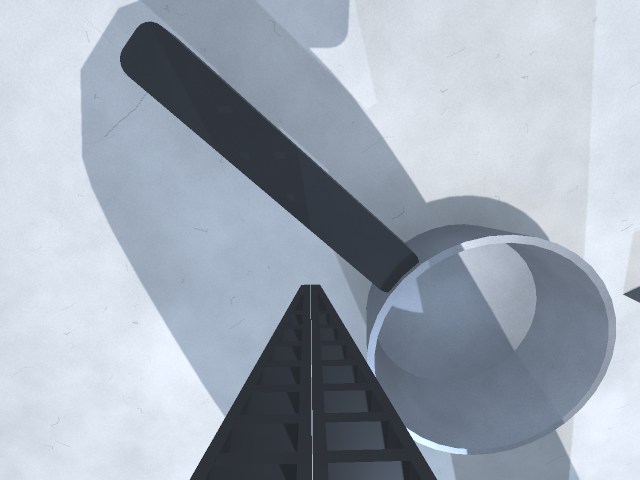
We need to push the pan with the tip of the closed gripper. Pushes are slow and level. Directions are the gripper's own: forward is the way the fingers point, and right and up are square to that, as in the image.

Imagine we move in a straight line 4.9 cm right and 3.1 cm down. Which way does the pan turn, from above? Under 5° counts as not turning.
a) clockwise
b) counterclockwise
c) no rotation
b

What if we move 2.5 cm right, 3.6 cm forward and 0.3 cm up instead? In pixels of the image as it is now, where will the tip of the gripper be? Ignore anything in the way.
[356, 259]

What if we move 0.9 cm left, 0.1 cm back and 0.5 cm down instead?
[290, 303]
